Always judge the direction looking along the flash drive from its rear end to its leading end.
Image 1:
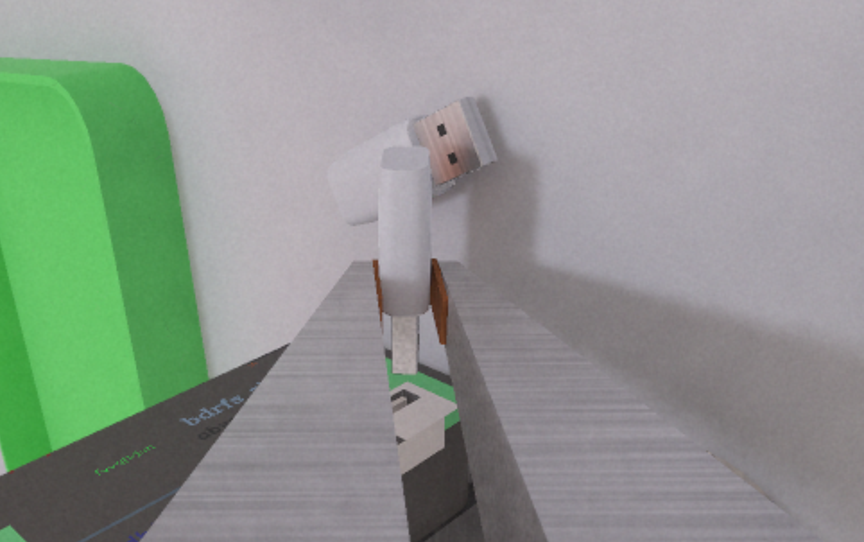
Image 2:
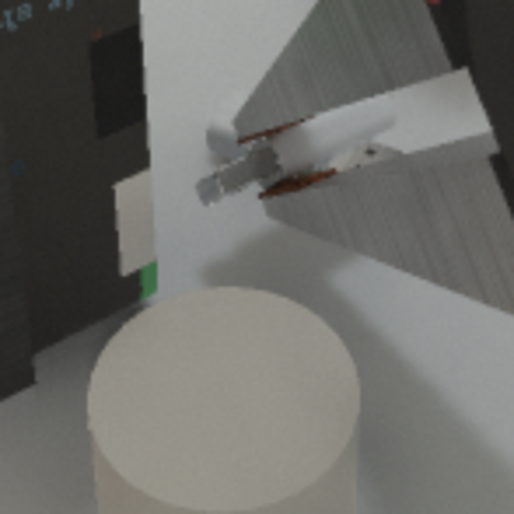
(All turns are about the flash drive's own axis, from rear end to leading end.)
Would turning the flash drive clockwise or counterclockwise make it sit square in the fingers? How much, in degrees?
7° counterclockwise

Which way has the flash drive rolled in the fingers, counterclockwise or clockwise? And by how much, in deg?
7° clockwise
